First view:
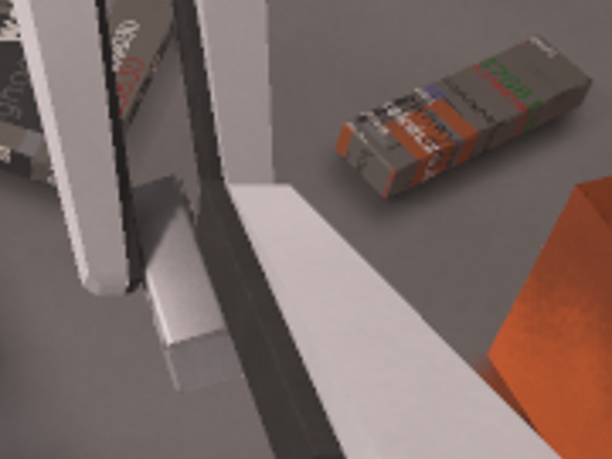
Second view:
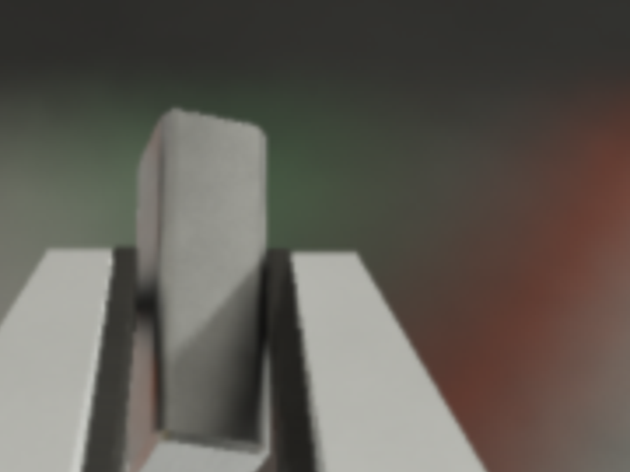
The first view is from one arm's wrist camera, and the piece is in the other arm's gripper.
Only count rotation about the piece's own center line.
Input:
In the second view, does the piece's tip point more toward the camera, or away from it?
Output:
away
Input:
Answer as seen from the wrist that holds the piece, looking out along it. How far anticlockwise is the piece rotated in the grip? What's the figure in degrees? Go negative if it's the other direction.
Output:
-17
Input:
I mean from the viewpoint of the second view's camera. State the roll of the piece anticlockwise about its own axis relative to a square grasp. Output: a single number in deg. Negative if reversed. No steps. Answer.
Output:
-17
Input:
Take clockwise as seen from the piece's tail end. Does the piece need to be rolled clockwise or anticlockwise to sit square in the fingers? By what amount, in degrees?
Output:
17° anticlockwise
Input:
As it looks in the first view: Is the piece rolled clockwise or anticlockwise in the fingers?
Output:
anticlockwise
